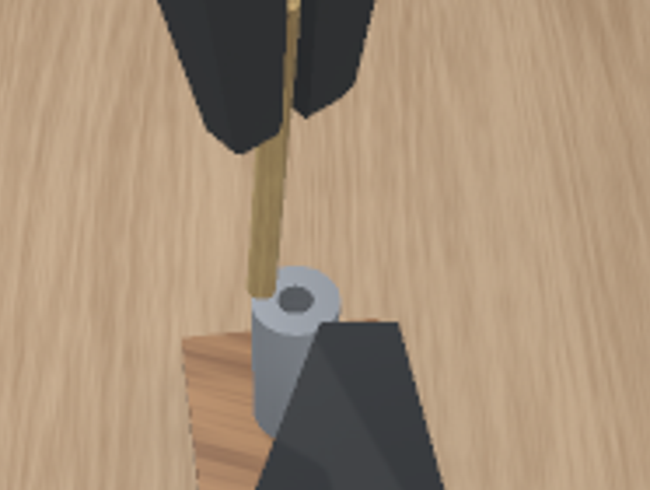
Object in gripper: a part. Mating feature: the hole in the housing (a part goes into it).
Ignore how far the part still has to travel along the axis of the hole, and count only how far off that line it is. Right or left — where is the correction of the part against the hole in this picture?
Right

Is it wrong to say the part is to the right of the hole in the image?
Yes

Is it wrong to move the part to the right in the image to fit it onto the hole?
No

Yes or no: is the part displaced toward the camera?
Yes

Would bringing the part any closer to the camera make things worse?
Yes

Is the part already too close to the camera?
Yes

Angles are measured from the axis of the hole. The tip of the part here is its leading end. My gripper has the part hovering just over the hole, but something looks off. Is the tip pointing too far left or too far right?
Too far left.

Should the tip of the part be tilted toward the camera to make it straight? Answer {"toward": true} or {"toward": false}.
{"toward": true}
